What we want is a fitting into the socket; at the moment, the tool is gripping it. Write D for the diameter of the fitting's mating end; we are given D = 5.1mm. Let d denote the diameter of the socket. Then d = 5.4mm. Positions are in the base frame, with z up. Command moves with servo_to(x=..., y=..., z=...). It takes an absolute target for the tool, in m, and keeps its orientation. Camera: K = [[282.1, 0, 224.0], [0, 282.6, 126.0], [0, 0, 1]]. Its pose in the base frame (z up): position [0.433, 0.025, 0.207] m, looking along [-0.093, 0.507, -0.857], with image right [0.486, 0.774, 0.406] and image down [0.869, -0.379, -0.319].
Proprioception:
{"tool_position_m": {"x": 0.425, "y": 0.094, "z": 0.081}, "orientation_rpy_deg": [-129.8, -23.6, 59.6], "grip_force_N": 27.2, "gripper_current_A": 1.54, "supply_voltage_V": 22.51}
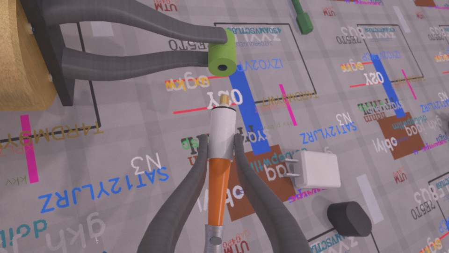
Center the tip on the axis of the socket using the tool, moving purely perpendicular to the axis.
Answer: servo_to(x=0.426, y=0.094, z=0.078)
